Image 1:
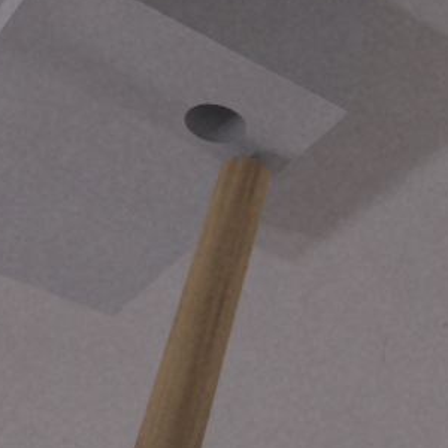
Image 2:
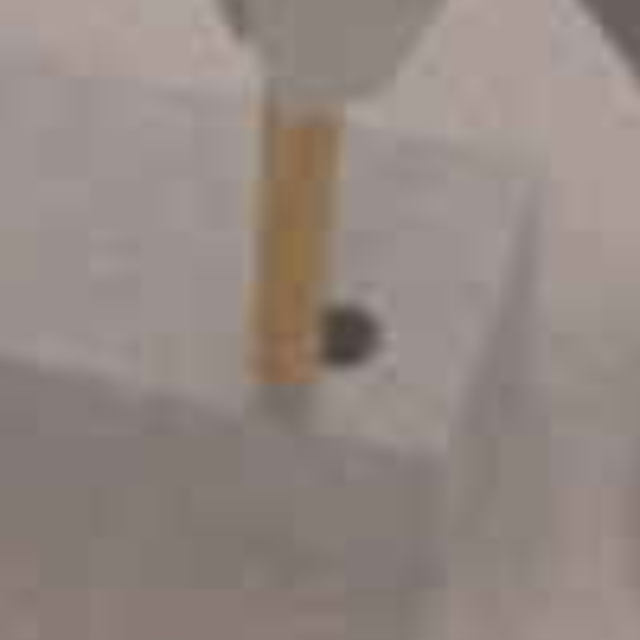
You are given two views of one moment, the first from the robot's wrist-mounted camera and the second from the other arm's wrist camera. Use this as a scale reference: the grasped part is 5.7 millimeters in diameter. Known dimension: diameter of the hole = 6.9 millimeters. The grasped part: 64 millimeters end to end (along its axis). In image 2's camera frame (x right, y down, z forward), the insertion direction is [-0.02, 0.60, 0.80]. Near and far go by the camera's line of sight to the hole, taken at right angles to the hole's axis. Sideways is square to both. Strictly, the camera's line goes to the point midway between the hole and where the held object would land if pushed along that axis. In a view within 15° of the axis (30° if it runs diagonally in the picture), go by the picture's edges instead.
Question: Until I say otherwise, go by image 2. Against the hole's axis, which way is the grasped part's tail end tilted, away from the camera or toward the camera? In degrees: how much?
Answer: 1 degree away
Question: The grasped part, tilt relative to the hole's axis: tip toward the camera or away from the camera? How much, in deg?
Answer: 1 degree toward
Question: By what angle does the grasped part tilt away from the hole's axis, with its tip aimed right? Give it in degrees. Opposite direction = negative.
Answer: -4
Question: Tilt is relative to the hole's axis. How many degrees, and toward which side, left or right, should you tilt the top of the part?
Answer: 4 degrees, left
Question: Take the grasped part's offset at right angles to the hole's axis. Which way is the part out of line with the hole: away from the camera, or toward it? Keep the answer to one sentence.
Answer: It is out of line toward the camera.
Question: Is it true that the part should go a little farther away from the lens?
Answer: Yes
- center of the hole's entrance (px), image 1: (215, 124)
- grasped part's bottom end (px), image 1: (246, 170)
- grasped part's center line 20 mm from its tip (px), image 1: (204, 318)
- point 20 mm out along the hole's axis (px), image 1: (168, 277)
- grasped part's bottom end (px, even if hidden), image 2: (285, 367)
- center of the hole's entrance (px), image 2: (339, 335)
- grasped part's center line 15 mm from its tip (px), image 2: (293, 248)
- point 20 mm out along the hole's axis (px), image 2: (336, 175)
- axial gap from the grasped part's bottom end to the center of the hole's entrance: 2 mm
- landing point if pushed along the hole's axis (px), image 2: (286, 381)
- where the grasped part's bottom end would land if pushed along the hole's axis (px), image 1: (249, 157)
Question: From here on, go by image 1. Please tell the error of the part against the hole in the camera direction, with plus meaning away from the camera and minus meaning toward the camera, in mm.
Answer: +5 mm
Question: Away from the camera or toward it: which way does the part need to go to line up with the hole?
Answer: toward
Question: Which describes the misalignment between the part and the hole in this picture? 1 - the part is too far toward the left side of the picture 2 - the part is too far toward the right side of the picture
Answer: 2
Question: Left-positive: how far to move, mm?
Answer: 5 mm
